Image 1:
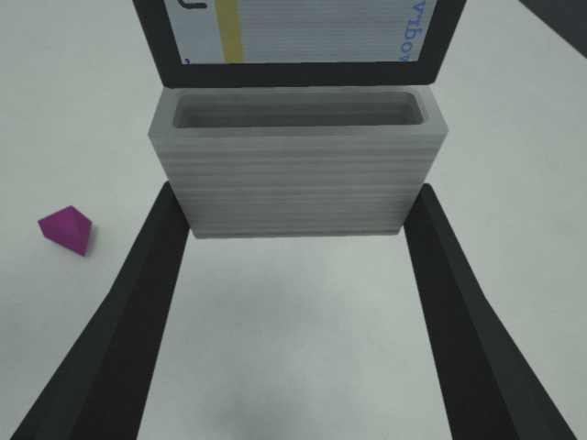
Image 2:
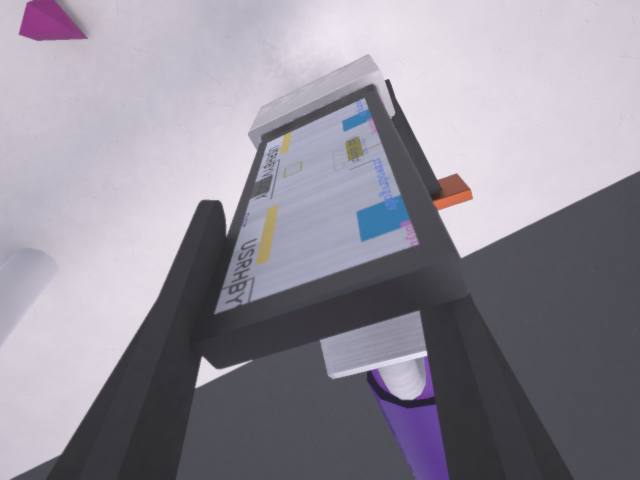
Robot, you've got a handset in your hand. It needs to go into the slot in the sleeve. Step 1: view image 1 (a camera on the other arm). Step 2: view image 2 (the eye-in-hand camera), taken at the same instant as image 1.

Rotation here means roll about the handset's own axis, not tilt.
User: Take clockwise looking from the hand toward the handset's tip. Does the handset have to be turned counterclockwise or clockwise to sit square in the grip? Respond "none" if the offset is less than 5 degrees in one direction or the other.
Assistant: clockwise
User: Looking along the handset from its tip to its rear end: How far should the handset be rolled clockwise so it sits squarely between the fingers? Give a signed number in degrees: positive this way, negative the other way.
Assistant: -26
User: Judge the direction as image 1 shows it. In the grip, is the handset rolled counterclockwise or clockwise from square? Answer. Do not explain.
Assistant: counterclockwise
